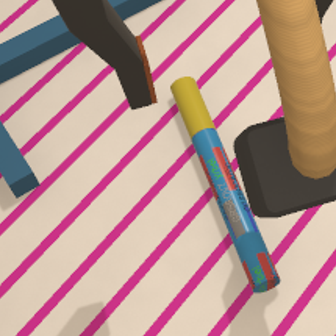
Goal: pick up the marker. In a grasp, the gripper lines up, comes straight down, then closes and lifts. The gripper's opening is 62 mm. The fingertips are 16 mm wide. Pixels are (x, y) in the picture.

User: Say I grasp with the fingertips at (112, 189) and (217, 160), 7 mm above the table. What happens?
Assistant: A finger hits the marker on the way in.
